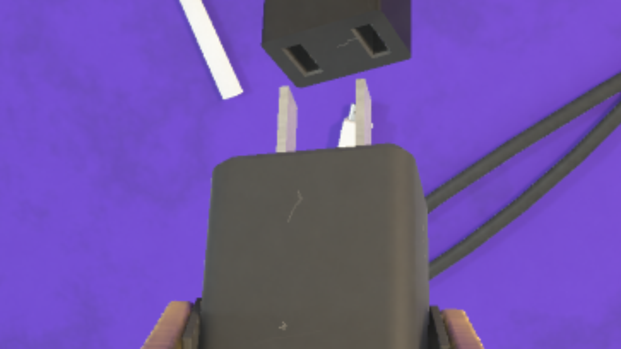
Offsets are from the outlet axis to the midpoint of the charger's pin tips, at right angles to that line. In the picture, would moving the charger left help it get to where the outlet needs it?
No

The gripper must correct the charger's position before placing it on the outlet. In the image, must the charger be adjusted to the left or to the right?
To the right

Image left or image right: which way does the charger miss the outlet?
Image left

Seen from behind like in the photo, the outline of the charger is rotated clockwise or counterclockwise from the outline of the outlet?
clockwise

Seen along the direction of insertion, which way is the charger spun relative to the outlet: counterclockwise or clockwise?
It's spun clockwise.

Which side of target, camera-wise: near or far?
Far.

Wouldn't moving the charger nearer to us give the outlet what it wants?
Yes

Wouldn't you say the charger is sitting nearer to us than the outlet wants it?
No

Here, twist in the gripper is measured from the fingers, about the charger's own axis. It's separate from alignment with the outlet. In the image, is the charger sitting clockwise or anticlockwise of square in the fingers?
anticlockwise

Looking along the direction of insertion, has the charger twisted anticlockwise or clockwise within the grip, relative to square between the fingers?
anticlockwise

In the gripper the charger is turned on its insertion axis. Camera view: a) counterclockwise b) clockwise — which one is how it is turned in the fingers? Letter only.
a
